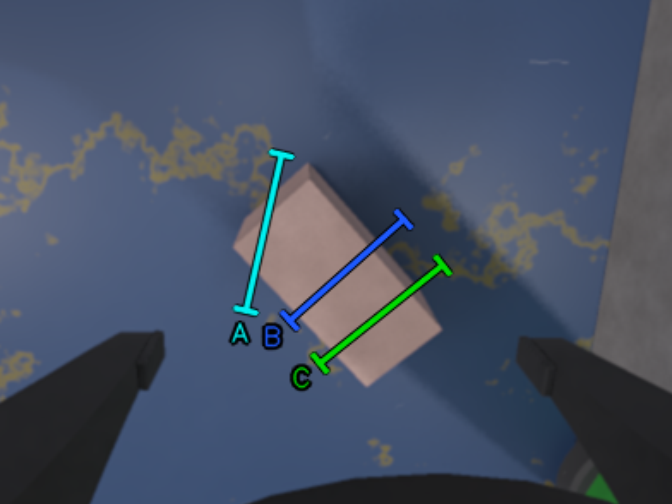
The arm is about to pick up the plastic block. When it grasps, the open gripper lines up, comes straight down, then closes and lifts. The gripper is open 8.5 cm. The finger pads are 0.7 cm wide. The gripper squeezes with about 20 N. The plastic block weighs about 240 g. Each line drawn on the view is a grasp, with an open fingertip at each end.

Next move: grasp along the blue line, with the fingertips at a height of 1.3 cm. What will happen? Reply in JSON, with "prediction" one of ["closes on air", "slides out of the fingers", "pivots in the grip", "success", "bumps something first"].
{"prediction": "success"}
